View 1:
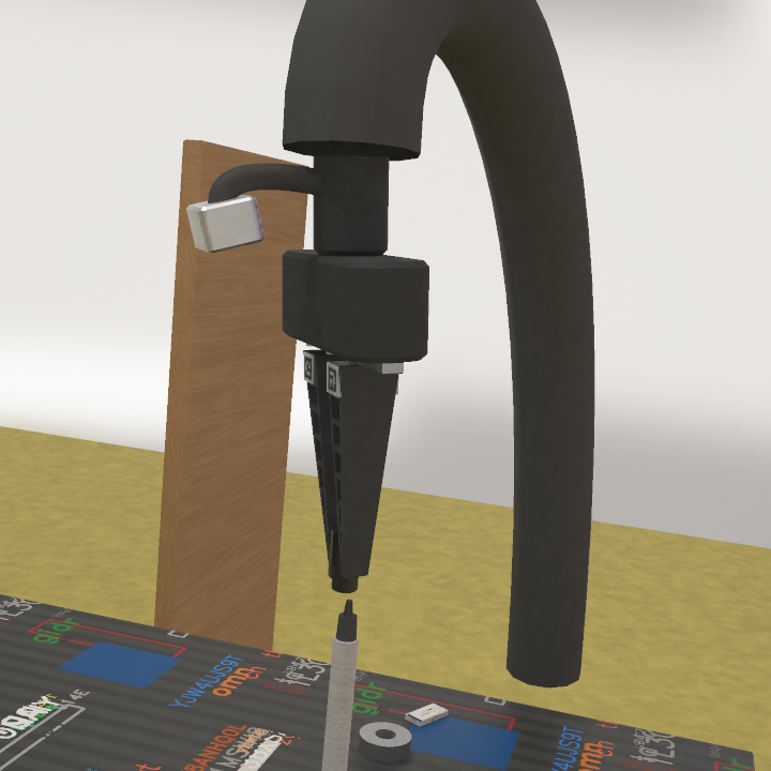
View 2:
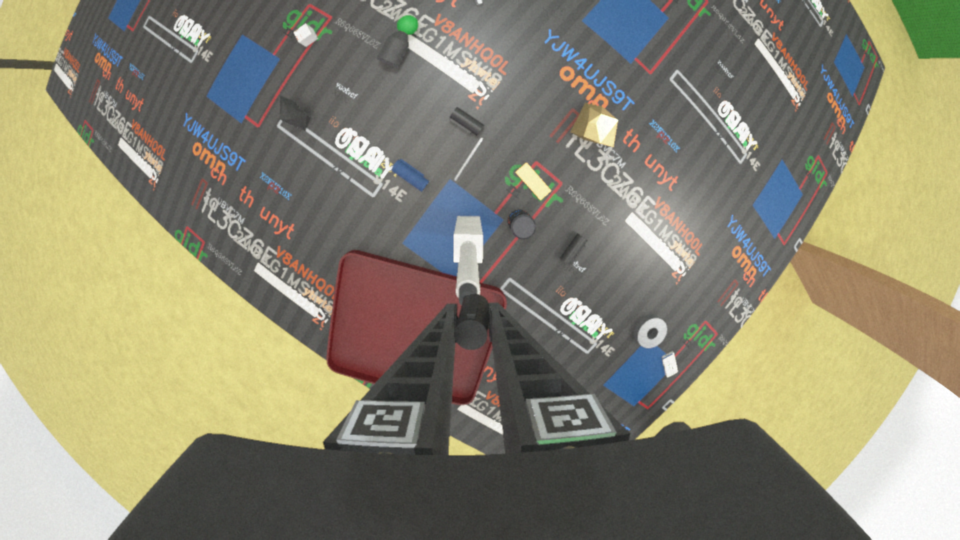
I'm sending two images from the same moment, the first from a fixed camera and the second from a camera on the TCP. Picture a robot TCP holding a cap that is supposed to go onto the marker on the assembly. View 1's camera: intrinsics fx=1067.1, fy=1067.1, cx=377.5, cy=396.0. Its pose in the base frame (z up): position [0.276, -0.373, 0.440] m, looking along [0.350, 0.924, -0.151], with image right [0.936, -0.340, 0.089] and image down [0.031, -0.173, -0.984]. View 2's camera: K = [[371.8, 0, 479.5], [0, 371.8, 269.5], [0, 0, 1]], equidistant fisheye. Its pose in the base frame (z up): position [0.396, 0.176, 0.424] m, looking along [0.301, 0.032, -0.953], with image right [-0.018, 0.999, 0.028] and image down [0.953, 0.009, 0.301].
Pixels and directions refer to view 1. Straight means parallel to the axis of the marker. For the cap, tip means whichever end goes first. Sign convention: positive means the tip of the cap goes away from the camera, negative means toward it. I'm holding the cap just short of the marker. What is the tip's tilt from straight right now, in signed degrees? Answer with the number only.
5.0

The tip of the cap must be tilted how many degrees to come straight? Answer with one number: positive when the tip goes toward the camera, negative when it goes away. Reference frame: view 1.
+5.0°

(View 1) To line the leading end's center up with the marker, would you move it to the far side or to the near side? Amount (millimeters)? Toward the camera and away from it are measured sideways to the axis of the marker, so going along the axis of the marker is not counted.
near side, 3.2 mm

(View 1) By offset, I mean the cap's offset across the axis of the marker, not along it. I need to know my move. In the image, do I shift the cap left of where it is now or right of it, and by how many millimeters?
Right of it, 3.5 mm

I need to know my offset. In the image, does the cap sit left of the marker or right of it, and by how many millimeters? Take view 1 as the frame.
Left of it, 3.5 mm

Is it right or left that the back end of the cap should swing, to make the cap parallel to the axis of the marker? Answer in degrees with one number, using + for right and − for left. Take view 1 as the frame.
0.6

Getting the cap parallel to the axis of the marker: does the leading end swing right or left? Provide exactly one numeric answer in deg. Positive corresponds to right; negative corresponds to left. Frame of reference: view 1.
-0.6
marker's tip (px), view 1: (349, 600)
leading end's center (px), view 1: (344, 588)
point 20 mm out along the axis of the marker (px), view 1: (352, 566)
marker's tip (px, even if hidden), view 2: (467, 306)
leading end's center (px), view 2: (475, 306)
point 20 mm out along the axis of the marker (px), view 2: (467, 321)
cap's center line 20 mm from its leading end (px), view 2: (473, 321)
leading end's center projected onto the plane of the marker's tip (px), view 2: (475, 302)
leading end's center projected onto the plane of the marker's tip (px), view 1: (343, 597)
